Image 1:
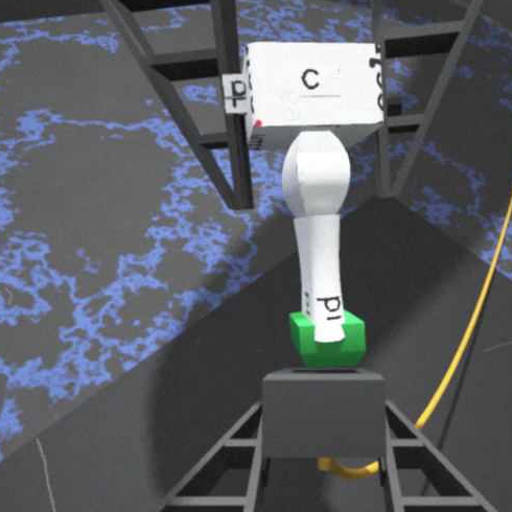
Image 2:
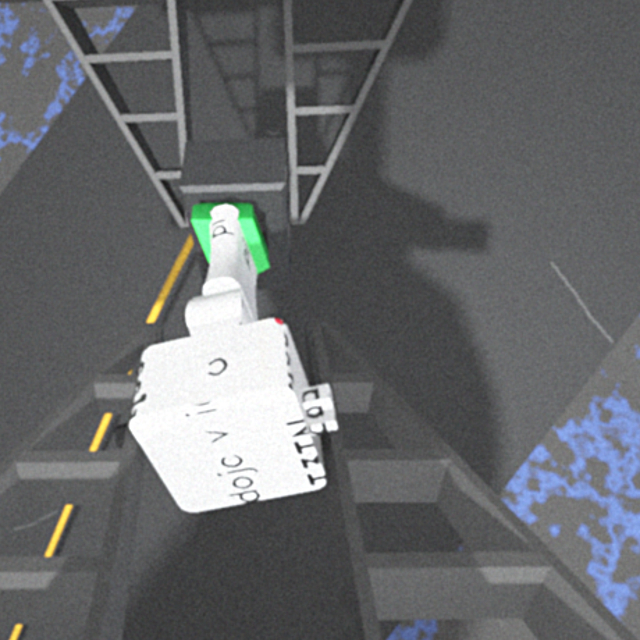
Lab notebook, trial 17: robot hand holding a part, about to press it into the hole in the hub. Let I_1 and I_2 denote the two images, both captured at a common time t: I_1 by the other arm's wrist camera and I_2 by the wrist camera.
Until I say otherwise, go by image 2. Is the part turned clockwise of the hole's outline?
No.
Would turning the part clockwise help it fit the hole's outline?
Yes.
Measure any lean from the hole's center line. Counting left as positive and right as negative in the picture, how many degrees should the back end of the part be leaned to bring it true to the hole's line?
2°
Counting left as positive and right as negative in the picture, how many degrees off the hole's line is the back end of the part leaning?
-2°
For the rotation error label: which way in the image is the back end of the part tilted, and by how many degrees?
Right, 2°
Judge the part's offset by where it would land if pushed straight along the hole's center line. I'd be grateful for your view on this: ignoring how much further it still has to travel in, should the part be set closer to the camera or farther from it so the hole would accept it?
farther
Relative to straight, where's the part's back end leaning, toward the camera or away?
It's leaning toward the camera.
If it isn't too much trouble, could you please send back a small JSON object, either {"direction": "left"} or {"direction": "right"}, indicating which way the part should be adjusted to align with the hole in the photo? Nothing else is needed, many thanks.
{"direction": "right"}
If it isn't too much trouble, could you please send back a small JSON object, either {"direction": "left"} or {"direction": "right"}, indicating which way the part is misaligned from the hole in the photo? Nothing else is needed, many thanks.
{"direction": "left"}
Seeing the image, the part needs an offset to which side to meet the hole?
The right
